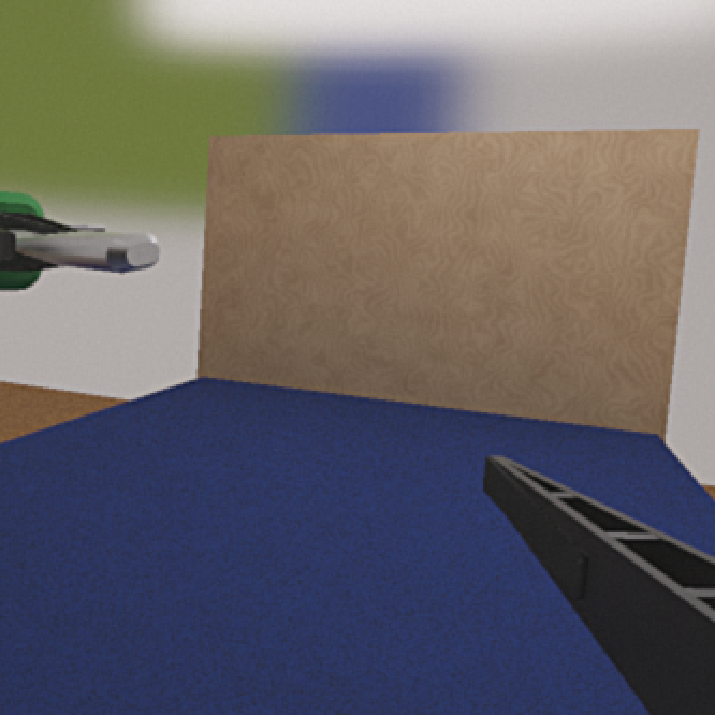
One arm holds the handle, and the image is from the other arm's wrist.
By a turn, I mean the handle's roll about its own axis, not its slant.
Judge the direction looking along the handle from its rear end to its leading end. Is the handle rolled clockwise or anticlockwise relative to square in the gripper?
Clockwise

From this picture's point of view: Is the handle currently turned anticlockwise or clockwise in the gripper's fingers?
Anticlockwise
